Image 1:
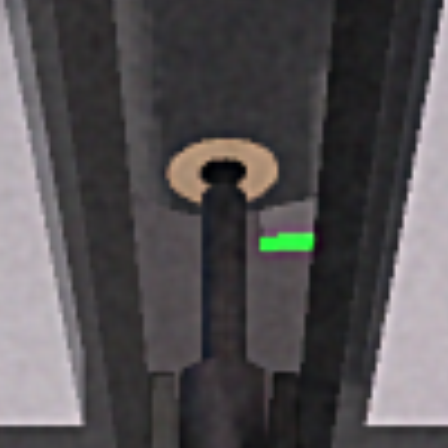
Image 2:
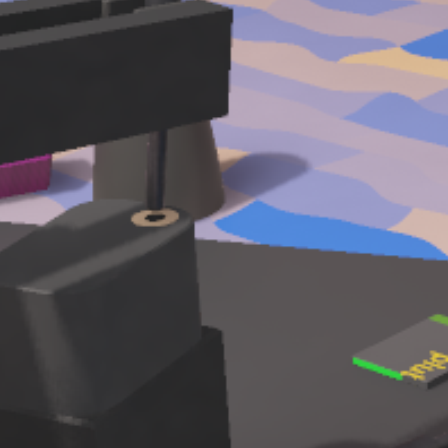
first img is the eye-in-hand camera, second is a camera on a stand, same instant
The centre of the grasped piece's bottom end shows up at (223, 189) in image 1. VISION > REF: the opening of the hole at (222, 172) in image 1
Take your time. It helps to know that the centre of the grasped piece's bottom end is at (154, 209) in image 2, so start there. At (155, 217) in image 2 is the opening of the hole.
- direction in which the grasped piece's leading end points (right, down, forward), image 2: [-0.03, 0.97, 0.26]
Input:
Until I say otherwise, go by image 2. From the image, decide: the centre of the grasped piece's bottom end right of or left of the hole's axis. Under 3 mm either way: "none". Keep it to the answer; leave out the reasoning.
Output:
none
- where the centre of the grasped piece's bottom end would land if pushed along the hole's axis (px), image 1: (222, 172)
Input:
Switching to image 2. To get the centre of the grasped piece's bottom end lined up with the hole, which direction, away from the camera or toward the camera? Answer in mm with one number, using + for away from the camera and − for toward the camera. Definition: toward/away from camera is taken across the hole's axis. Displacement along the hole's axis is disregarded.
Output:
0.0
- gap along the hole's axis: 1.8 mm
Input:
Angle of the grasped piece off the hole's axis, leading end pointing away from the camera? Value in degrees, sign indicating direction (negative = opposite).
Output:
-2
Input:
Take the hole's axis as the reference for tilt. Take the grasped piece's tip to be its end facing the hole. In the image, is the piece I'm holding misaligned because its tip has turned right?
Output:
No
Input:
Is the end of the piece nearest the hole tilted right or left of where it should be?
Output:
left
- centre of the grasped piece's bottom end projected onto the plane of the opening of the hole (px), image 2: (155, 217)
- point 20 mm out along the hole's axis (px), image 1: (233, 367)
